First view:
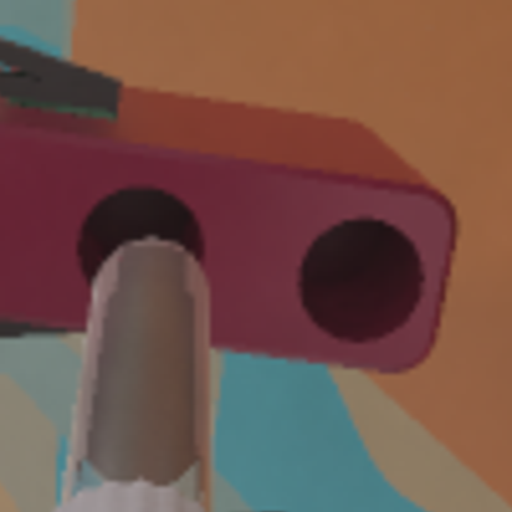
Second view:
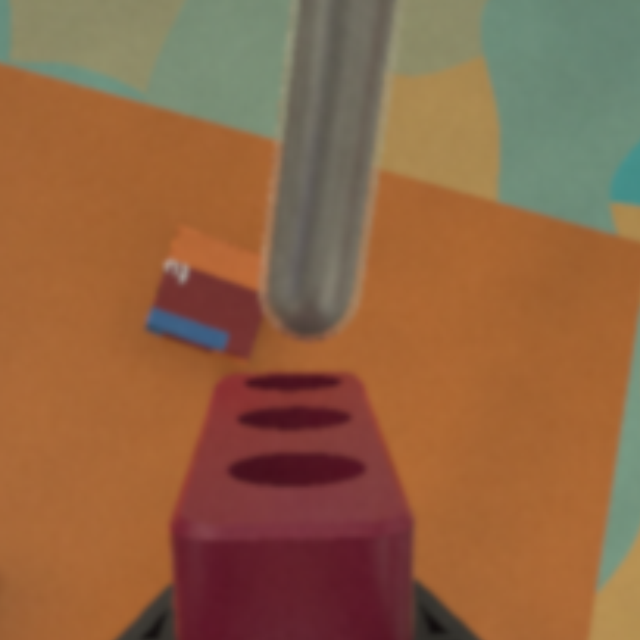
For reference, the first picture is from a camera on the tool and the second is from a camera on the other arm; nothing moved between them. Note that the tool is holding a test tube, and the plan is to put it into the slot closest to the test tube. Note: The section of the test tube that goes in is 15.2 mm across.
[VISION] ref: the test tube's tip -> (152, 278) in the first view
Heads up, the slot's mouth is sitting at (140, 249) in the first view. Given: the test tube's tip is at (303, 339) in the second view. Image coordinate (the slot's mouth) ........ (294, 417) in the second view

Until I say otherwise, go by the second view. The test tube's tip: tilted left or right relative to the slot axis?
Left
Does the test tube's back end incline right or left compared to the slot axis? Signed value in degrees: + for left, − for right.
-9
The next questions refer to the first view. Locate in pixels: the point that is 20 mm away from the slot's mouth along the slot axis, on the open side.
(143, 277)
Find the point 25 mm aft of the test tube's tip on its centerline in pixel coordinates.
(147, 348)
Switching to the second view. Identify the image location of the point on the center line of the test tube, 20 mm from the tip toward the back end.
(321, 201)
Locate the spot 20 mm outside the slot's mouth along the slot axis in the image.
(291, 283)
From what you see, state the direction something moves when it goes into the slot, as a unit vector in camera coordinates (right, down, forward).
[0.01, 0.94, 0.34]
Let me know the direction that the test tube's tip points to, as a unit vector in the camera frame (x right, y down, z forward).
[-0.14, 0.93, 0.35]
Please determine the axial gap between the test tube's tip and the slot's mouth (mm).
11.6
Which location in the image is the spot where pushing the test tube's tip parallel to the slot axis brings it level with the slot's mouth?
(304, 415)
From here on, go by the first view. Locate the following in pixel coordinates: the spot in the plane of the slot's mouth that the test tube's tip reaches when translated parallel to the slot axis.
(150, 261)
